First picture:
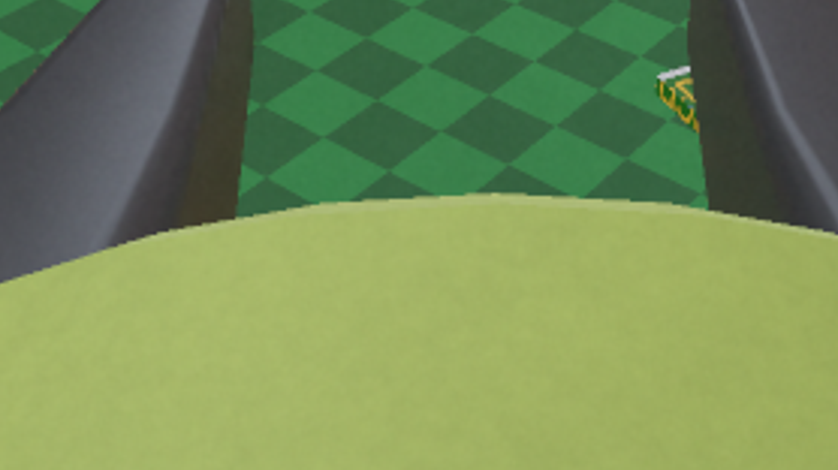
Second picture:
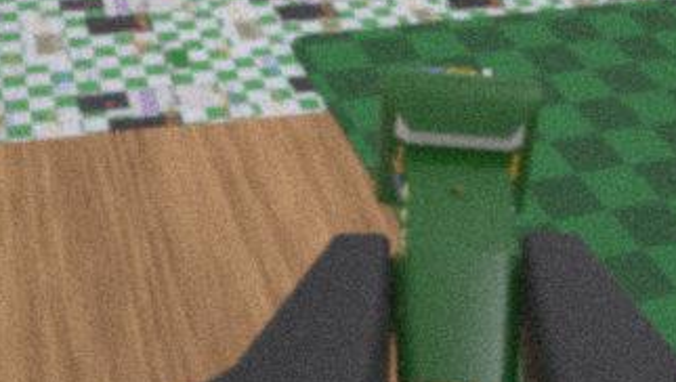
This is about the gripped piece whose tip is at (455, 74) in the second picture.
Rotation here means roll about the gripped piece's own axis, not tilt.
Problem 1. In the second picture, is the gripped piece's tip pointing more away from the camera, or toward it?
Away
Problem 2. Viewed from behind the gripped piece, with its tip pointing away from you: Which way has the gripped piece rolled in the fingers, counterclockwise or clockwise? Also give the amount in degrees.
Clockwise, 5.0°
